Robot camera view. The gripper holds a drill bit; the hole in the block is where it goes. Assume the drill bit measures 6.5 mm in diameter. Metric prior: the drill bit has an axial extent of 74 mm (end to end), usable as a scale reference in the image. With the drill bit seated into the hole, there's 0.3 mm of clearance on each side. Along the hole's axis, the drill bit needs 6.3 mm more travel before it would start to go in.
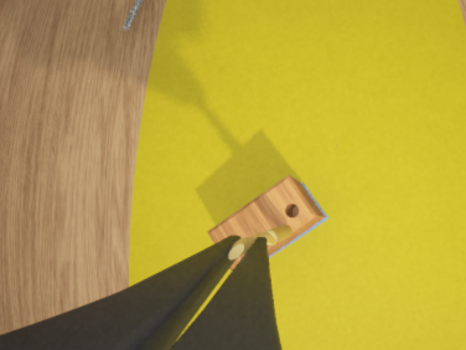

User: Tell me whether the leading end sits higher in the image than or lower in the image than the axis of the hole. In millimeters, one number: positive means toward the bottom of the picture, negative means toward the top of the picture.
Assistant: 10.0

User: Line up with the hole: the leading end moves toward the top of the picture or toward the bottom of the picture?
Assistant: Up

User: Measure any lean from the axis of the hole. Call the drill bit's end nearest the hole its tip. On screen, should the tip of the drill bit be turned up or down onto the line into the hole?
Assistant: down

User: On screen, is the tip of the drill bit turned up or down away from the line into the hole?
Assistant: up

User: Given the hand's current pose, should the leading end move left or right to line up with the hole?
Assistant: Right

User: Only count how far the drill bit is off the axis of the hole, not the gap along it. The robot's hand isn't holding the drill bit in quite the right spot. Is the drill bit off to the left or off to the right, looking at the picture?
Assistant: It's off to the left.

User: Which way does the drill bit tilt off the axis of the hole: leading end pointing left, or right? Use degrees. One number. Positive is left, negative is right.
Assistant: 1.1

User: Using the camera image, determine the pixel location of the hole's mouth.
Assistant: [292, 210]

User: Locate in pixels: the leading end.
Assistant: [285, 230]

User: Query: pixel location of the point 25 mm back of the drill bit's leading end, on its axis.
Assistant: [274, 236]

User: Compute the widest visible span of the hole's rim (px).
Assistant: 14

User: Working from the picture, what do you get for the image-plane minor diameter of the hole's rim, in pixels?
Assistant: 14

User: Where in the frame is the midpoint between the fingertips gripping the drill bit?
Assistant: [249, 244]

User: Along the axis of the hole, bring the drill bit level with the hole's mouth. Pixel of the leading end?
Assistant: [288, 230]

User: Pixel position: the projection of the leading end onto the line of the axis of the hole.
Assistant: [289, 210]
